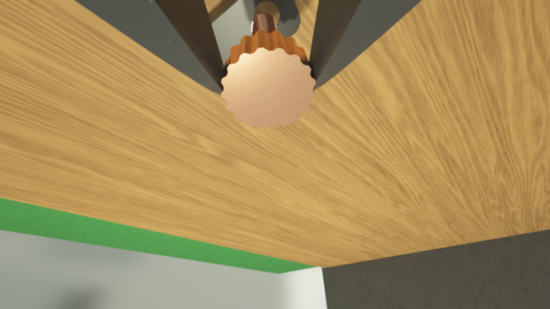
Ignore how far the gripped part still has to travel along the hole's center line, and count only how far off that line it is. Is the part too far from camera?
Yes
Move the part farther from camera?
No
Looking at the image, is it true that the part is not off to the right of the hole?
Yes
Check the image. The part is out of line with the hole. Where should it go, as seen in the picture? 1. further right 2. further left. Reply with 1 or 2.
1
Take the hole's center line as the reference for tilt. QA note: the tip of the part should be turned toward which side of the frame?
Right
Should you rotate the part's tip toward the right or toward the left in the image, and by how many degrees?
Toward the right, 3°
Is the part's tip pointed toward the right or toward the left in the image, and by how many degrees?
Toward the left, 3°
